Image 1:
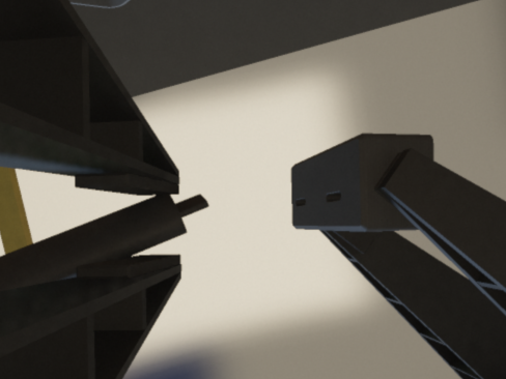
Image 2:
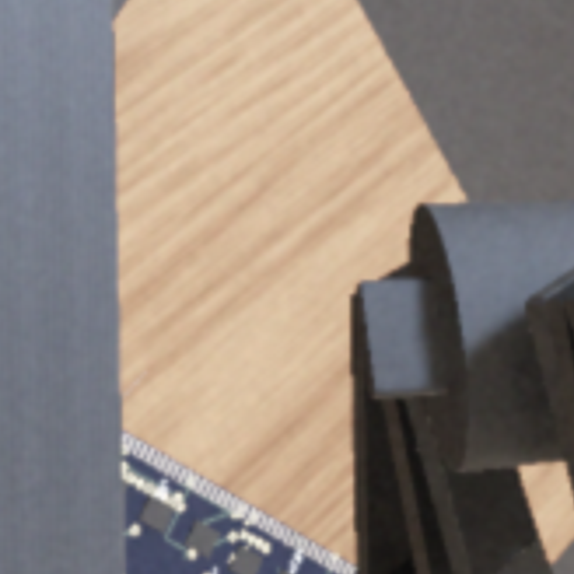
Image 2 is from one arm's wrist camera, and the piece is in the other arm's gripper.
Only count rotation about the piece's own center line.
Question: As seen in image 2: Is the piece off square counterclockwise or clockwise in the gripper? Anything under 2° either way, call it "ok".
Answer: Counterclockwise
